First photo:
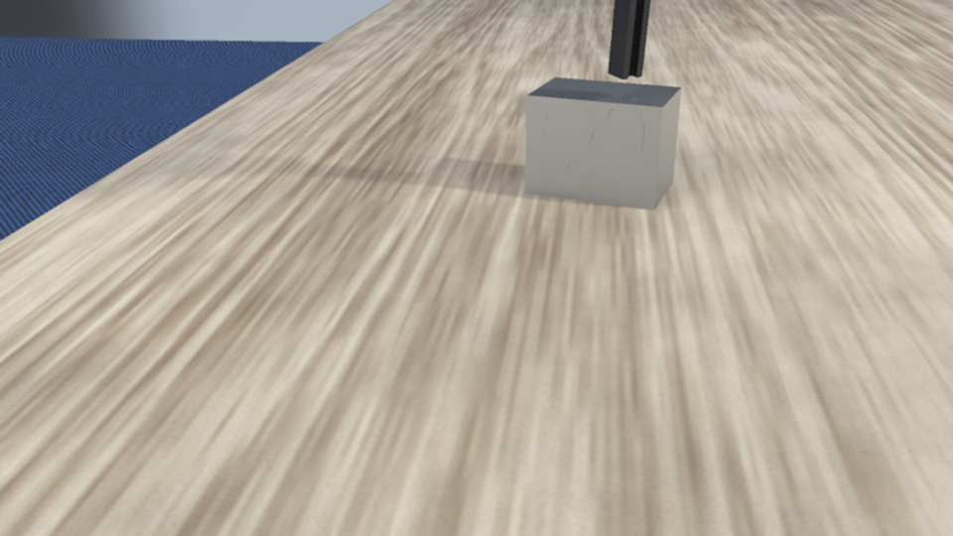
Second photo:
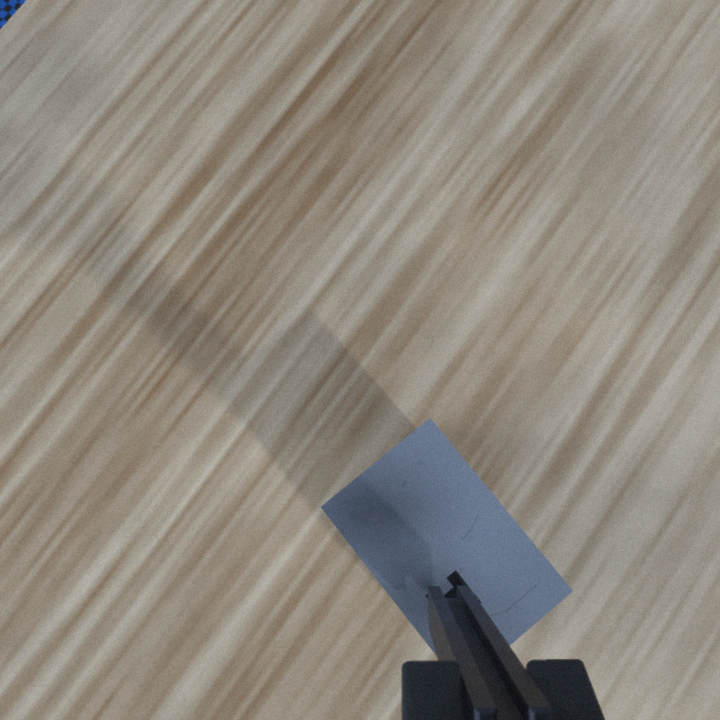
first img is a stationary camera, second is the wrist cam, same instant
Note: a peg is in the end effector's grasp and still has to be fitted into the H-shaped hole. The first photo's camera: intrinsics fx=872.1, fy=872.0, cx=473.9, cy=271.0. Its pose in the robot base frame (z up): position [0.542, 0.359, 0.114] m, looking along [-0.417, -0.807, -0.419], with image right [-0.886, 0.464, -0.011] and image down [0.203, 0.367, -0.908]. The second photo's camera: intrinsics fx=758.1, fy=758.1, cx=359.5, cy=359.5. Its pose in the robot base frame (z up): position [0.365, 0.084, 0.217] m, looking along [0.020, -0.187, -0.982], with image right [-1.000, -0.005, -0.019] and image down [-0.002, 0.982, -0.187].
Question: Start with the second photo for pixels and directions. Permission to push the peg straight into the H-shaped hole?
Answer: No. Swing the peg's back end 4.0° up in the image, pivoting on its tip. Twist it 38.0° counterclockwise, as seen from its back end. Shift the peg 1.9 mm right and 0.6 mm up in the image. Then slide it straight in.
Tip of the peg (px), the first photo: x=624, y=75
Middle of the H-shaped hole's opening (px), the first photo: x=626, y=96
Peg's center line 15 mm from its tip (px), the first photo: x=629, y=33
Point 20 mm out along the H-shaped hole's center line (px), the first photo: x=630, y=40
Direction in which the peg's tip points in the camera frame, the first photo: [-0.02, 0.88, 0.47]
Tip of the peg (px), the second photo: x=448, y=606
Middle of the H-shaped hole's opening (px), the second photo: x=453, y=598
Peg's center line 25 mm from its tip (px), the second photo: x=461, y=634
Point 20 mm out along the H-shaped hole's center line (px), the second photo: x=463, y=611
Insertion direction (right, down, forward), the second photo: [0.02, 0.19, 0.98]
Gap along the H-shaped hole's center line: 7.9 mm
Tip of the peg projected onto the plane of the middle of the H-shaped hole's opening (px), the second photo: x=444, y=601
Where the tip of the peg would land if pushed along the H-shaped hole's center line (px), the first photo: x=623, y=97
